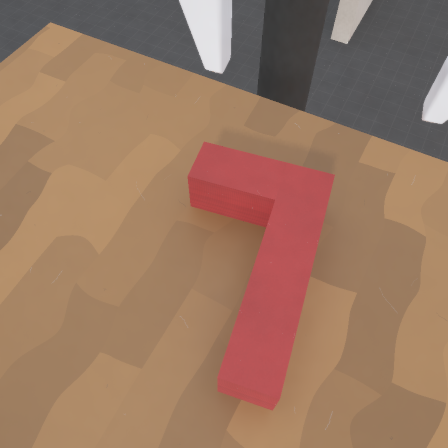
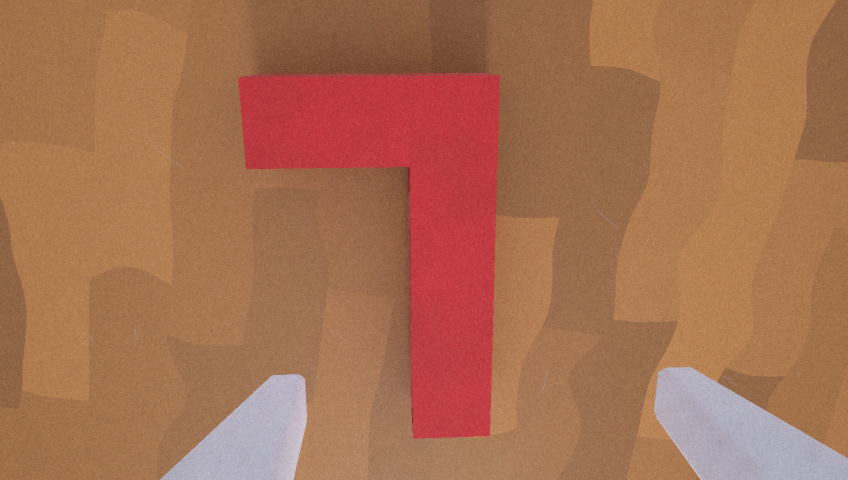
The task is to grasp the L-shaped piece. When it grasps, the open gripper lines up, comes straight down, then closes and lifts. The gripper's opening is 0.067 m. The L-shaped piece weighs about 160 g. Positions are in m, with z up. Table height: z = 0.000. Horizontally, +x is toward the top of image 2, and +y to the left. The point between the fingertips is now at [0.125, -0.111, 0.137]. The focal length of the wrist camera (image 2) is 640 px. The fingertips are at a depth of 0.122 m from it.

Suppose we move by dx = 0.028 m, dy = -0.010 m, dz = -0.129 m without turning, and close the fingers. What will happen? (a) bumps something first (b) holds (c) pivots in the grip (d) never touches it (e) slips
a
